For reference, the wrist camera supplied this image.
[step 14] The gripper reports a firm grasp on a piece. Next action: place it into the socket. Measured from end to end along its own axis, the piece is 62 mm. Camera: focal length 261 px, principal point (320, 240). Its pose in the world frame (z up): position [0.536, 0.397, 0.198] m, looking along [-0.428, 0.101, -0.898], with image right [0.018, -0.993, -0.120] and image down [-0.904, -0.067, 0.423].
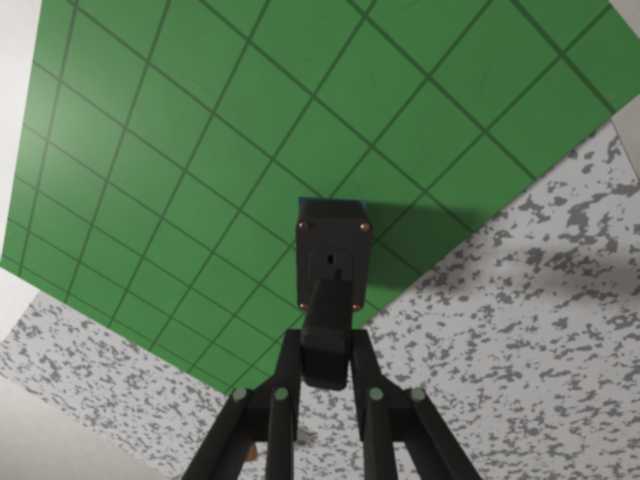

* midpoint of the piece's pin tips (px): (338, 286)
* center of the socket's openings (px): (330, 273)
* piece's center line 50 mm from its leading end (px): (327, 343)
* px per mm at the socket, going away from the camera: 1.2
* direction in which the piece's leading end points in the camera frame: [0.17, -0.42, 0.89]
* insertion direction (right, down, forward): [0.00, -0.43, 0.90]
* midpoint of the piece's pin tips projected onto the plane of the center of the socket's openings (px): (337, 277)

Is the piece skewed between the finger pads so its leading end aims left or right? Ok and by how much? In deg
right, 9.8°

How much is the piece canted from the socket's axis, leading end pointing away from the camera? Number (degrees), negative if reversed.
+0.9

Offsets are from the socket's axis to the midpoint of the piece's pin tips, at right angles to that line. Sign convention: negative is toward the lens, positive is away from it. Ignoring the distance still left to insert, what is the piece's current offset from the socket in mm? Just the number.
3.7

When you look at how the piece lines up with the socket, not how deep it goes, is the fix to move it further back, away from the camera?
No

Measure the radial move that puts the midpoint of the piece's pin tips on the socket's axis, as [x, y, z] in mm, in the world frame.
[3.2, 5.0, 0.6]

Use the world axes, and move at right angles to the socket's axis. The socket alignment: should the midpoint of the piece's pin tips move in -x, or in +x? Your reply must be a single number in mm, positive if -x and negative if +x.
-3.2

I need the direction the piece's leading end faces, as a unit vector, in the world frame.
[0.00, -0.05, -1.00]

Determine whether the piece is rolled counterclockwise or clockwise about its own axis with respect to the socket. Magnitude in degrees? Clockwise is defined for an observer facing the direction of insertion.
counterclockwise, 1.2°

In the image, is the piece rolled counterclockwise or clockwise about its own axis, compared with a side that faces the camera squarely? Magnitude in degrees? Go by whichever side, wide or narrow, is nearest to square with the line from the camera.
counterclockwise, 6.9°

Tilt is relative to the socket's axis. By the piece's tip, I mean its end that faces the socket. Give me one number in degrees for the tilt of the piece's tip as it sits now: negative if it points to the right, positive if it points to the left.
-9.7°

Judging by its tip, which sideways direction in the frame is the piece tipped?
Right
